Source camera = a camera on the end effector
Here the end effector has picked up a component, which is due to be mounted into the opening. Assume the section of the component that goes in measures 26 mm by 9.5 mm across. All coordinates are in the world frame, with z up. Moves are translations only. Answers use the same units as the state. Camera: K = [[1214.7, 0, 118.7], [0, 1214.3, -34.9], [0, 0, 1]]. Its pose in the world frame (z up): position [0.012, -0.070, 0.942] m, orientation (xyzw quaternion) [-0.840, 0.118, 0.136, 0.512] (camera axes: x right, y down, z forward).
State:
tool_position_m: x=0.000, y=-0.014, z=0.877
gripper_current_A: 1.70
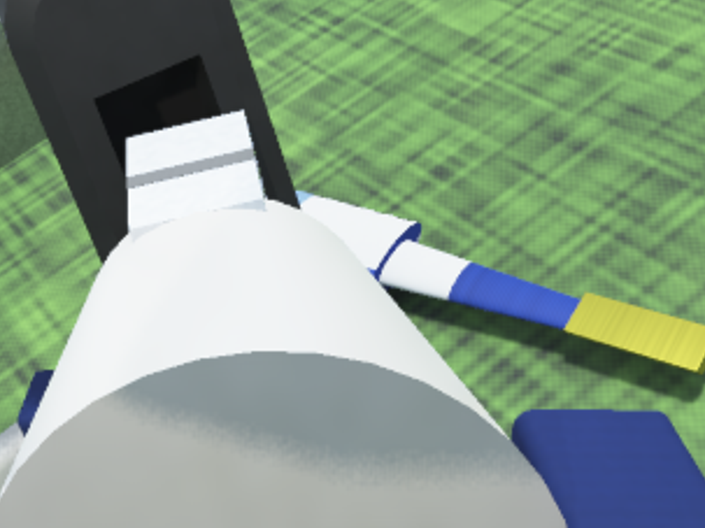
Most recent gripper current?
1.70 A
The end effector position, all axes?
x=0.000, y=-0.014, z=0.877
